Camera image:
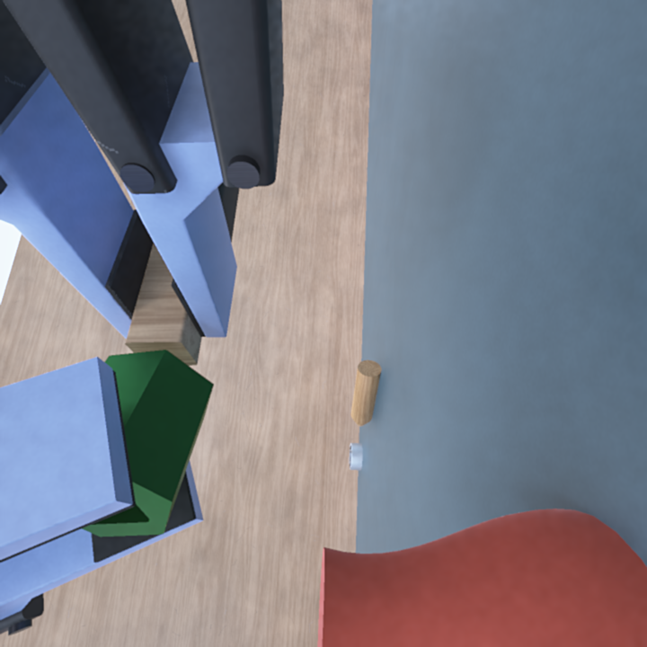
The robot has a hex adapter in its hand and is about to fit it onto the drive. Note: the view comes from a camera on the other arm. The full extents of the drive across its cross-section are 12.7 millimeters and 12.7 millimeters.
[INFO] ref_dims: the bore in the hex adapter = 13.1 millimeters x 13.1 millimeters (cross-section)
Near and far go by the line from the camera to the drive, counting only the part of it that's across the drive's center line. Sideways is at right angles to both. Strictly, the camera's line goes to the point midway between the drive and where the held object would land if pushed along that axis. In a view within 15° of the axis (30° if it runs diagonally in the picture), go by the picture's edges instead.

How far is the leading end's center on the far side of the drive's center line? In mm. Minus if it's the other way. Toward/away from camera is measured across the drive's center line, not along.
2.6

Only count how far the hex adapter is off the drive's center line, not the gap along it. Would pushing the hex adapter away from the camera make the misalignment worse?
Yes

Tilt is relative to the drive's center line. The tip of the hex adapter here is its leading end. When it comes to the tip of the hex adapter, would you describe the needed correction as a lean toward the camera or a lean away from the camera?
Toward

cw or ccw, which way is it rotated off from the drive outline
ccw

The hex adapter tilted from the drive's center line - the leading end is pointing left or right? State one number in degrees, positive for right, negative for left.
11

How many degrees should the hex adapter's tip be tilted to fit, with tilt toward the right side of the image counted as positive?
-11°
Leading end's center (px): [160, 388]
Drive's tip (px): [163, 354]
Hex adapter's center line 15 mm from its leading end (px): [132, 443]
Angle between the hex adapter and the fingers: 67 degrees
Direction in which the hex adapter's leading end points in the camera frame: [0.04, -0.61, 0.79]
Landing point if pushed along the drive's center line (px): [166, 359]
